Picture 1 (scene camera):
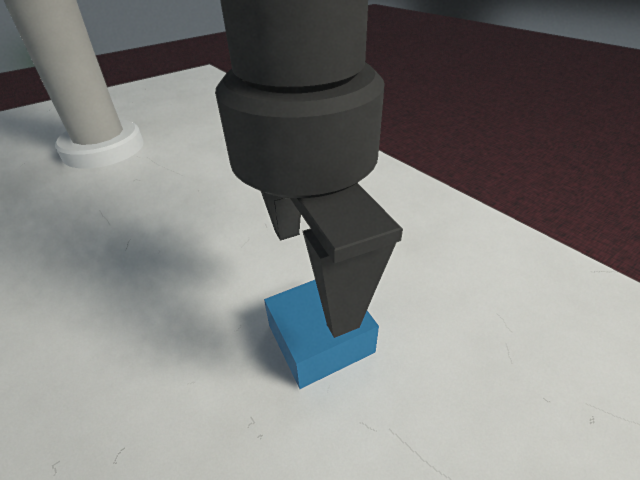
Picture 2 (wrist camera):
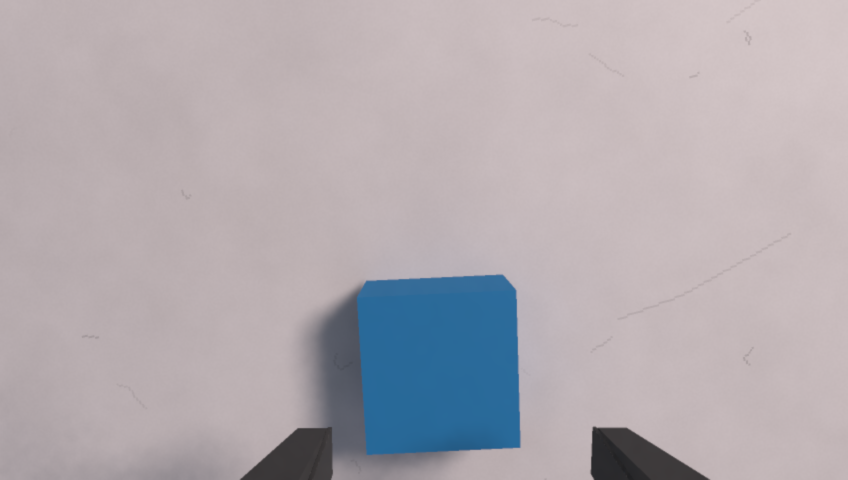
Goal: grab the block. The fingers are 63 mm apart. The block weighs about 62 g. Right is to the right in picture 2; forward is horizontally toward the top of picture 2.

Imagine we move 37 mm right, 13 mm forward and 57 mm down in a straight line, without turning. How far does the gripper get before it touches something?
About 47 mm
